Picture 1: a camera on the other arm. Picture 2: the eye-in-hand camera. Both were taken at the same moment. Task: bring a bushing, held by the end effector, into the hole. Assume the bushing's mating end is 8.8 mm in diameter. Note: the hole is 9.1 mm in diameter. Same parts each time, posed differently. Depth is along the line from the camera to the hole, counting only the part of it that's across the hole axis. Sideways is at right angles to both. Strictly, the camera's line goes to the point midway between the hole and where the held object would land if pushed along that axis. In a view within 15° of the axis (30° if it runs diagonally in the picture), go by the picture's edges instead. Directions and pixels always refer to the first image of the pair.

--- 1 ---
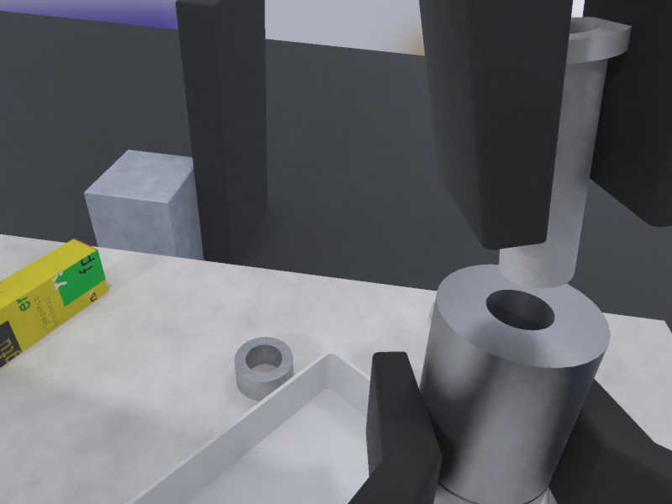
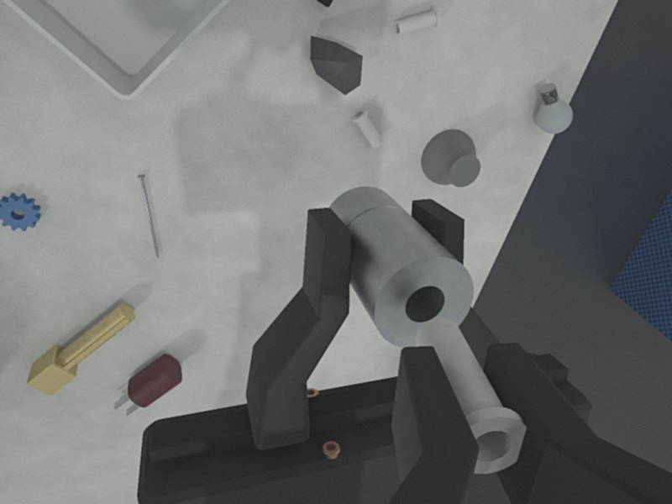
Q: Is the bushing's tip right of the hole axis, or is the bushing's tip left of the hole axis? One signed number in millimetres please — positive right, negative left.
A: 0.4
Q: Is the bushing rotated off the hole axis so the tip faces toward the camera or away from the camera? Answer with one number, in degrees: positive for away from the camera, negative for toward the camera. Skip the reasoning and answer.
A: 5
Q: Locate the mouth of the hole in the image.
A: (519, 308)
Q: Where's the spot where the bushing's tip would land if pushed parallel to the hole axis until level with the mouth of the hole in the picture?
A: (520, 318)
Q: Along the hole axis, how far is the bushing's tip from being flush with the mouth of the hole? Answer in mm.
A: 8.1 mm

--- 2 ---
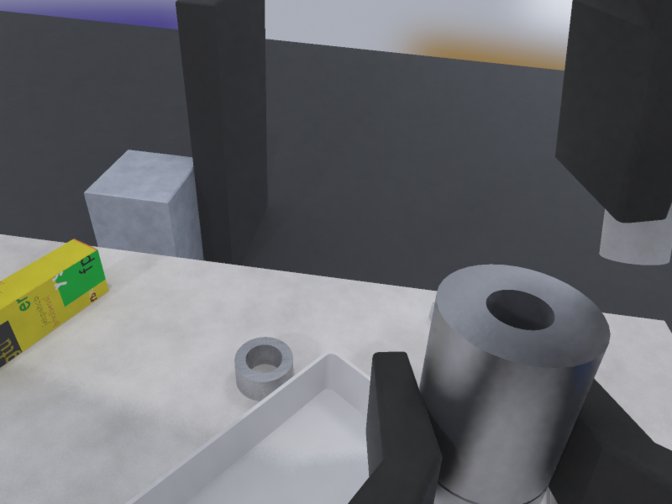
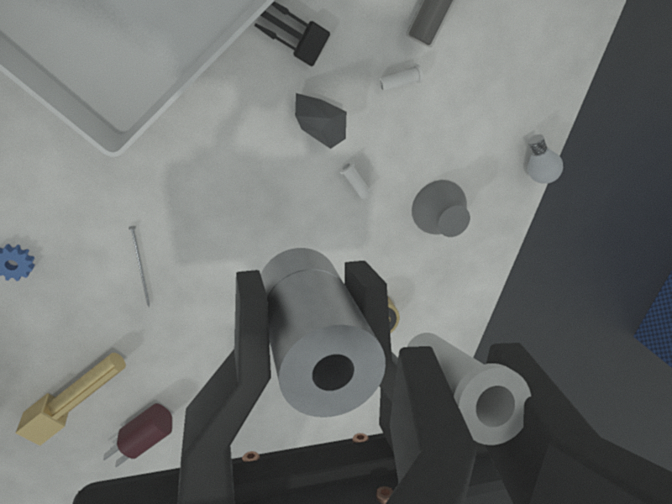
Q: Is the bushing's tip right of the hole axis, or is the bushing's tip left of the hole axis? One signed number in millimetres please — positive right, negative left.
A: 11.4
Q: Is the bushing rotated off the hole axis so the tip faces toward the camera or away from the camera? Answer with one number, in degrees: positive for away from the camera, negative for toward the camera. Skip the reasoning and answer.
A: -13
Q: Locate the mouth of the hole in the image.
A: (519, 308)
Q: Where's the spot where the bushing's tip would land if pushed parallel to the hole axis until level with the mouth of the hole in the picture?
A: (621, 285)
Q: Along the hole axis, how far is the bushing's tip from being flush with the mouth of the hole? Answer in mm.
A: 5.0 mm

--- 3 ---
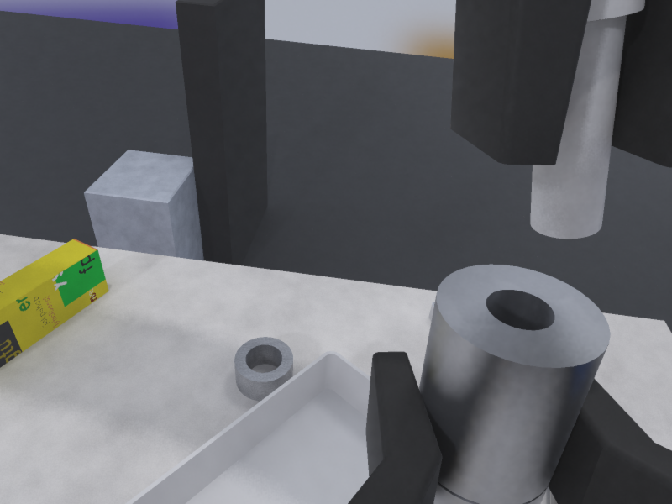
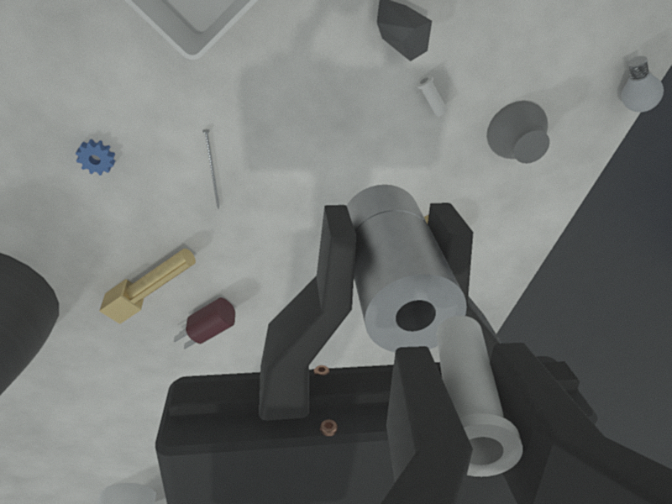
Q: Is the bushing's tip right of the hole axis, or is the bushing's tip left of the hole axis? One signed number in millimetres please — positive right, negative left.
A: 2.3
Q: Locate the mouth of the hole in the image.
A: (519, 308)
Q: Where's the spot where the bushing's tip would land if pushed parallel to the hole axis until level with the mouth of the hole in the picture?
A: (544, 289)
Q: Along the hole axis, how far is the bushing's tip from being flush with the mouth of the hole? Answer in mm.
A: 10.9 mm
